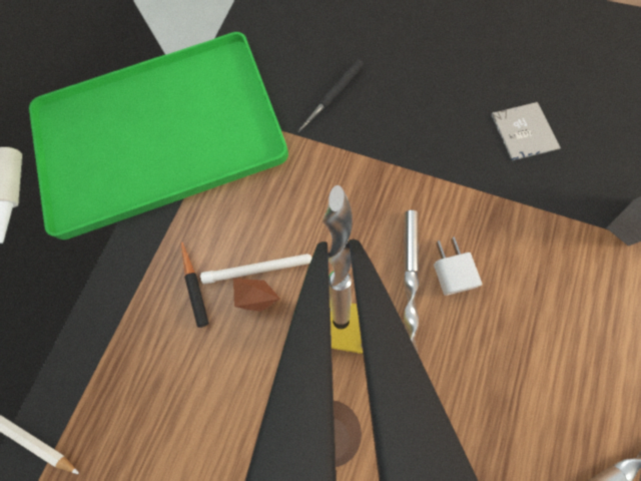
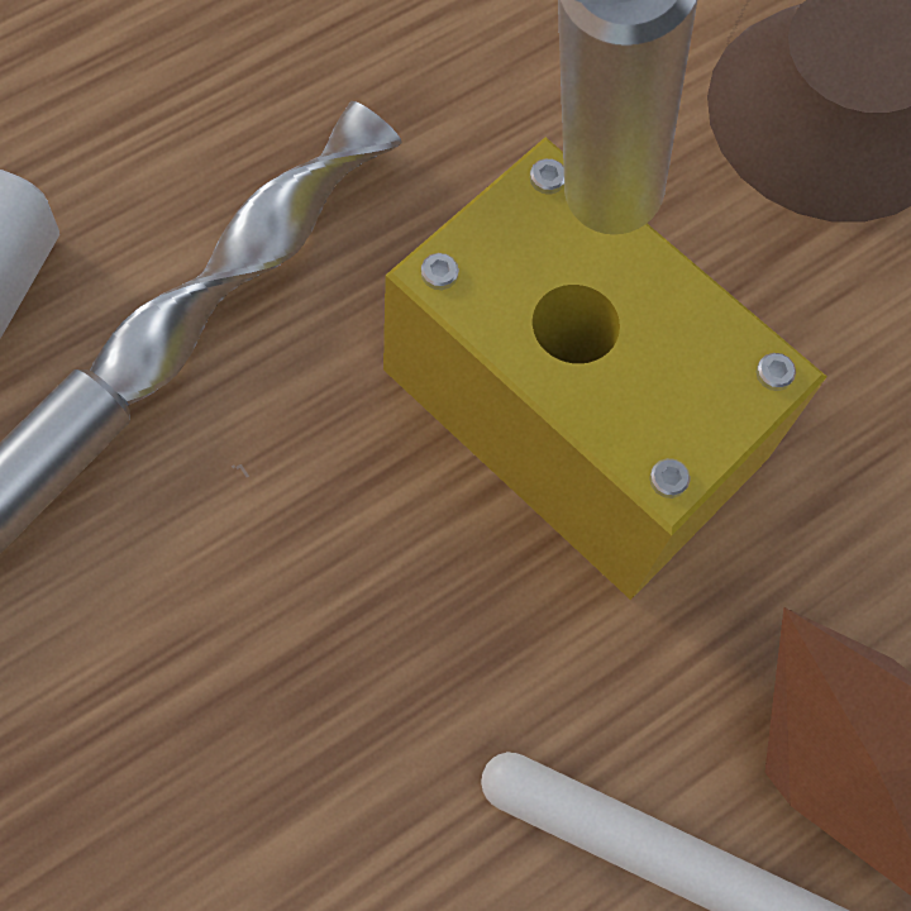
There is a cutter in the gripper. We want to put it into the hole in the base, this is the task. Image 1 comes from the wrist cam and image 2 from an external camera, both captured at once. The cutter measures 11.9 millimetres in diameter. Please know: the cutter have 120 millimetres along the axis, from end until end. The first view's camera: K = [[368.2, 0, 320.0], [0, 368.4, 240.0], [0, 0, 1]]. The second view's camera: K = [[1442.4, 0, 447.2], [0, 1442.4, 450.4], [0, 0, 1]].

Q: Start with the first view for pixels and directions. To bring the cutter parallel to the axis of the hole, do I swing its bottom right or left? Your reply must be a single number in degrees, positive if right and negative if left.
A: 0
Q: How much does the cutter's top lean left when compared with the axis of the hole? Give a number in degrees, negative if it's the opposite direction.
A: 0
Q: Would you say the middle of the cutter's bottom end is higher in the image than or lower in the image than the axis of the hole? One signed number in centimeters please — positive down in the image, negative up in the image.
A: 0.01
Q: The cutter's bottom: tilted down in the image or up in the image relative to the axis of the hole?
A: down
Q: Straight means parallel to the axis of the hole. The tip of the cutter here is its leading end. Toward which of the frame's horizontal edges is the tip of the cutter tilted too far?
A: Toward the bottom edge
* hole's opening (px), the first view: (341, 320)
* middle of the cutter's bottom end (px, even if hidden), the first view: (341, 315)
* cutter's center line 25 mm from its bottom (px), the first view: (340, 300)
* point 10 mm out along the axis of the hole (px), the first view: (340, 319)
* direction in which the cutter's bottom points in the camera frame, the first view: [0.06, 0.53, 0.85]
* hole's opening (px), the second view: (576, 323)
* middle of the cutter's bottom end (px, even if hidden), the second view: (614, 189)
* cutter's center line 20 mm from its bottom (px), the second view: (618, 126)
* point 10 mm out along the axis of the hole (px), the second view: (585, 291)
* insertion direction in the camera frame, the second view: [-0.05, 0.36, 0.93]
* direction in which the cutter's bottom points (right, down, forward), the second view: [0.09, 0.16, 0.98]
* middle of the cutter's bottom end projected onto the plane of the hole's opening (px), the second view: (574, 322)
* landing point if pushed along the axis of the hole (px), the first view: (341, 320)
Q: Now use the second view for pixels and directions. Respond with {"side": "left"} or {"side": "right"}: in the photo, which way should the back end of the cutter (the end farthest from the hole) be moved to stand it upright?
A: {"side": "right"}
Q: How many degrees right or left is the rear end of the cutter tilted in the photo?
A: 4° left.
